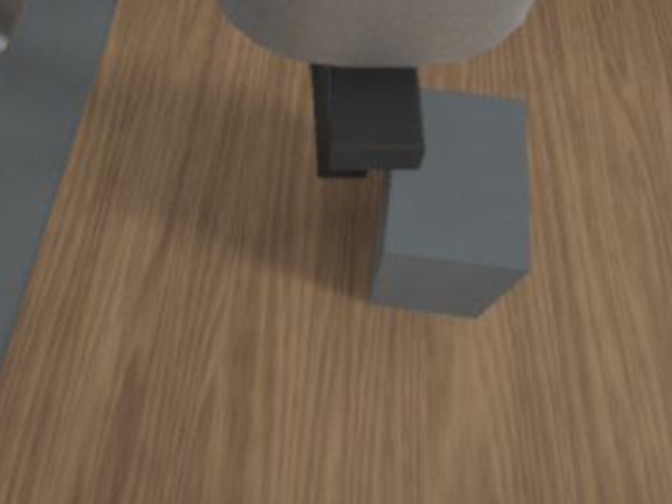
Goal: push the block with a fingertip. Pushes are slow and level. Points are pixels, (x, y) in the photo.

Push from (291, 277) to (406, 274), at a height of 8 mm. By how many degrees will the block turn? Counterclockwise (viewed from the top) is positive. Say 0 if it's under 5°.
25

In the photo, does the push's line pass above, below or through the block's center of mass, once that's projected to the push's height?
Below it

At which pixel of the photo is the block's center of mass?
(441, 210)

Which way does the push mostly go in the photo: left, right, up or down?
right
